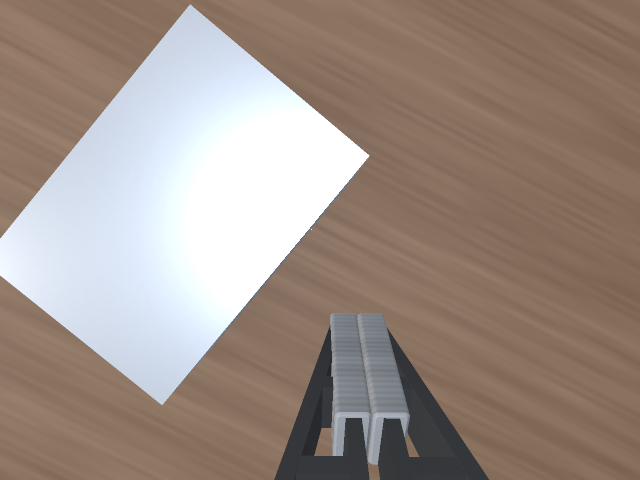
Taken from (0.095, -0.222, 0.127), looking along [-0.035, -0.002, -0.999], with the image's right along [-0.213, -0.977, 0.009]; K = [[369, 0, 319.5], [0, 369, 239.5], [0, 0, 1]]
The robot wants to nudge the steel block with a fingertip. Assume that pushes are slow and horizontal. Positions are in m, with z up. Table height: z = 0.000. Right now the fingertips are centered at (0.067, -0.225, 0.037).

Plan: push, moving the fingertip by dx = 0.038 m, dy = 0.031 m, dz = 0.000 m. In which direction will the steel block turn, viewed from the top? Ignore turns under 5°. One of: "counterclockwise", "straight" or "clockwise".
straight

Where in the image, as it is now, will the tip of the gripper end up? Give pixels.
(198, 207)

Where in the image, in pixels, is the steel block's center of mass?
(214, 213)
